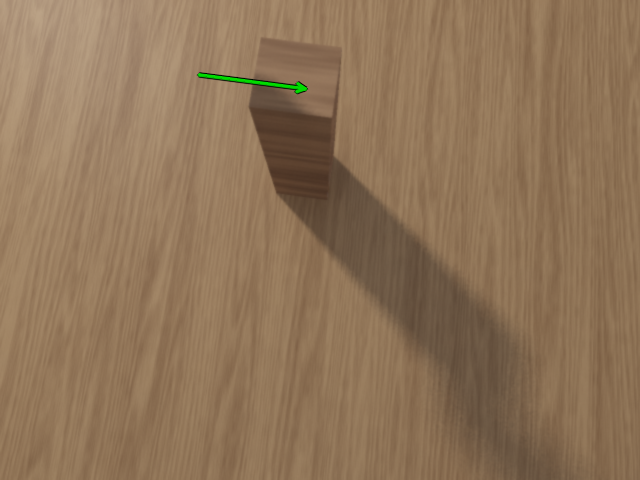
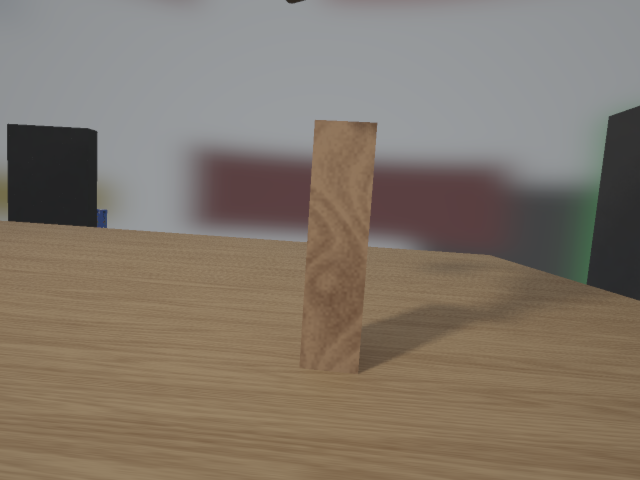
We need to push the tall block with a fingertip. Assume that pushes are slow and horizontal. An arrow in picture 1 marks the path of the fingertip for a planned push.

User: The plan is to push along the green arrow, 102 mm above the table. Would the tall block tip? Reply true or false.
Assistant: true
